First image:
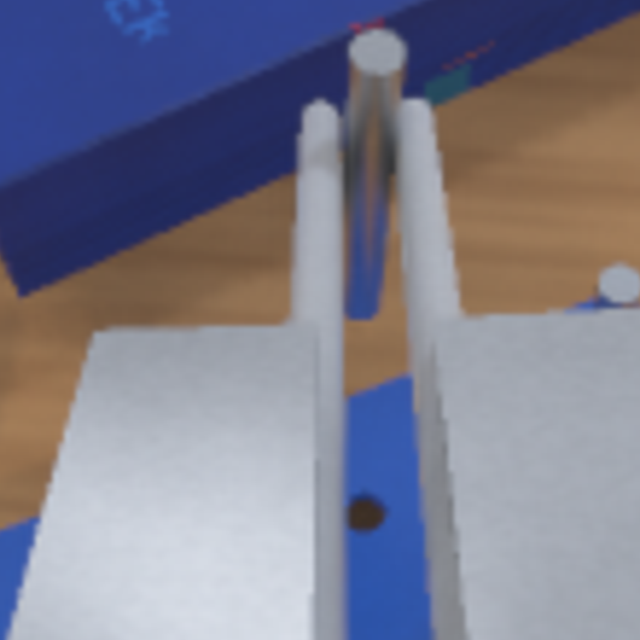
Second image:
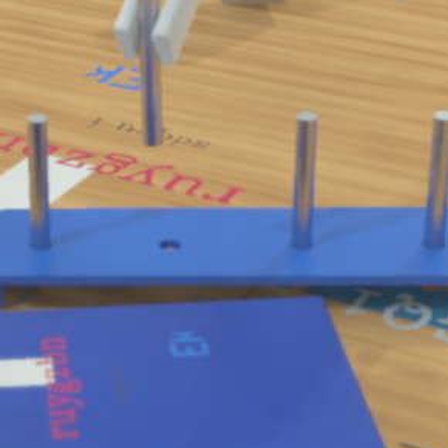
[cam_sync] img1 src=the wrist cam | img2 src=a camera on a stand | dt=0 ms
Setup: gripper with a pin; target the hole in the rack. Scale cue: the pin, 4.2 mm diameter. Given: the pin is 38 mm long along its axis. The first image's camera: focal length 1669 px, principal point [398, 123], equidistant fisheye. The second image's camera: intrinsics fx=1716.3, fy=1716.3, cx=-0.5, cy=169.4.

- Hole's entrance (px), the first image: [364, 512]
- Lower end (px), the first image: [359, 301]
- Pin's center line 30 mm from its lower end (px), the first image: [373, 116]
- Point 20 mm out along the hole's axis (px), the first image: [362, 430]
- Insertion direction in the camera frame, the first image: [-0.01, 0.59, 0.81]
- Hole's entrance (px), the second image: [170, 245]
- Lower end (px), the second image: [152, 142]
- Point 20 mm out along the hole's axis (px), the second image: [170, 156]
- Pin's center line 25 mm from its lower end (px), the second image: [148, 19]
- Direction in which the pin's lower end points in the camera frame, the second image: [0.07, 0.92, 0.39]
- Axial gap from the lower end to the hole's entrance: 27.2 mm
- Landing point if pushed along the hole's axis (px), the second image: [152, 266]
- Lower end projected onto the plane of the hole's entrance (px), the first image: [362, 428]
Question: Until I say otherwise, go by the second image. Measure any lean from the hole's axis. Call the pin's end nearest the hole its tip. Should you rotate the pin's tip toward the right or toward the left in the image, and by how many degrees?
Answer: Toward the left, 2°
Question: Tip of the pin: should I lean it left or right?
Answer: Left.
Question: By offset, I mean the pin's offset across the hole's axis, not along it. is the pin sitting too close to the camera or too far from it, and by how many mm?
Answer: too close to the camera, 9.3 mm
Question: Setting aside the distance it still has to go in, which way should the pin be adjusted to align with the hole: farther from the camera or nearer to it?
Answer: Farther
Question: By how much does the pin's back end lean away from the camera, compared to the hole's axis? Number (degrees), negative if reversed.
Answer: +2
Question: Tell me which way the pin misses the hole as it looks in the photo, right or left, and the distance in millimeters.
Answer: Left, 3.6 millimeters
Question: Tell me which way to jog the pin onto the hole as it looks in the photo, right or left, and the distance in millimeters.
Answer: Right, 3.6 millimeters
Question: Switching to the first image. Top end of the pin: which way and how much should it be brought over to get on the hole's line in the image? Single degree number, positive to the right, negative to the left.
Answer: -3°
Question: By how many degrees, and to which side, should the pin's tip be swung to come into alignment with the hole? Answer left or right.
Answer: 3 degrees, right
